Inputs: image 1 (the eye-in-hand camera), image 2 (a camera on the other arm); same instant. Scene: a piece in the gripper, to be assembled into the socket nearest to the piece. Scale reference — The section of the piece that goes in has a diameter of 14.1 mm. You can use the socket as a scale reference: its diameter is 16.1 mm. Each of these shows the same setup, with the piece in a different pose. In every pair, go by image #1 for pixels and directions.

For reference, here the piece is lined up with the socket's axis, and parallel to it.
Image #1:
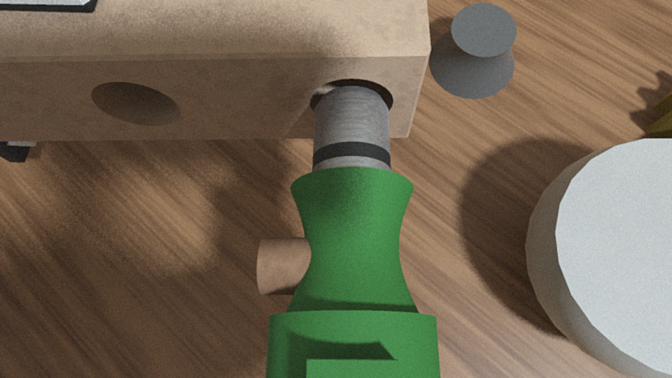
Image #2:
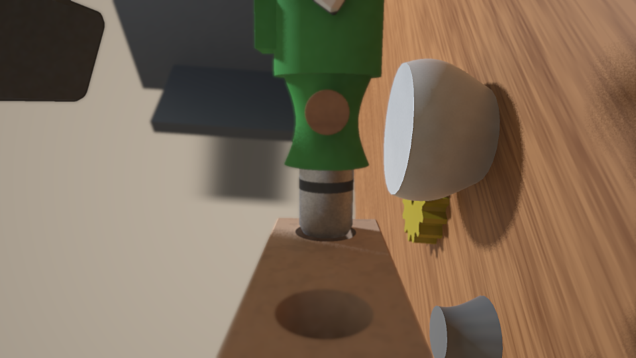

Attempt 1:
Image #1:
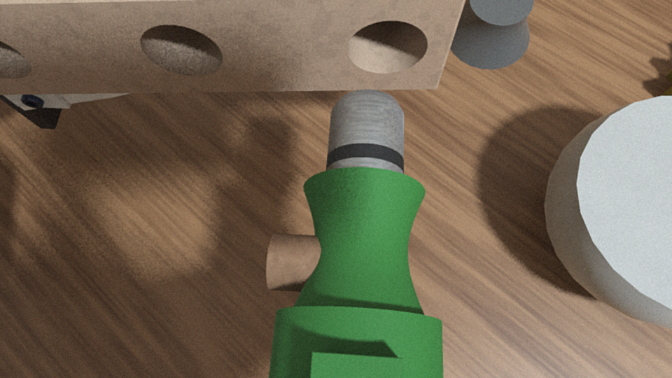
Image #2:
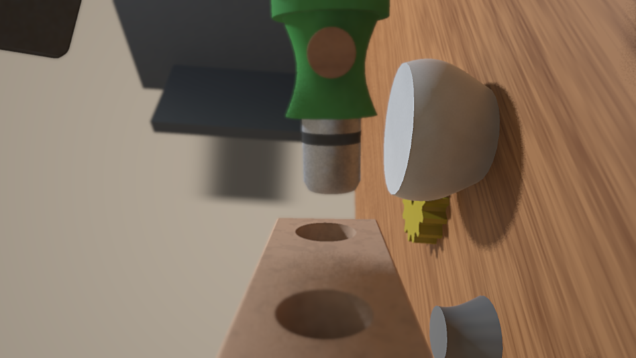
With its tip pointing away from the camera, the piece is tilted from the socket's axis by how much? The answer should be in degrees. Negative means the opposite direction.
2
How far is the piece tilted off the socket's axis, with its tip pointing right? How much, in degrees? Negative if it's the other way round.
3
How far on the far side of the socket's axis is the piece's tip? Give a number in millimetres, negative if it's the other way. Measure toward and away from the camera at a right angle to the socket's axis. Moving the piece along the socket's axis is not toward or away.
1
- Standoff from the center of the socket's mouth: 13 mm
